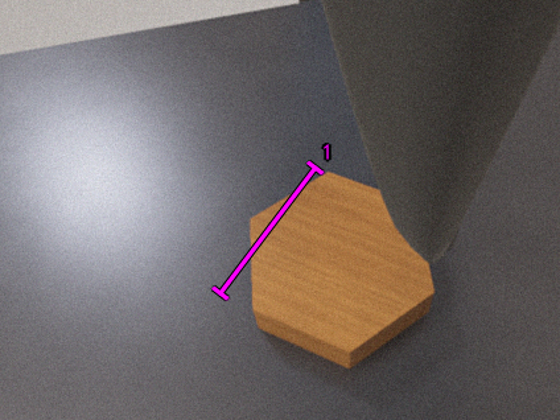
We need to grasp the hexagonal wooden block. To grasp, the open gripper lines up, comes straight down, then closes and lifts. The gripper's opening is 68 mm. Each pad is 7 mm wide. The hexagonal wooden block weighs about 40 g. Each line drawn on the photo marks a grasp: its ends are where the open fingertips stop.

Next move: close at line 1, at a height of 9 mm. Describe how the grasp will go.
It slips out as the fingers close.
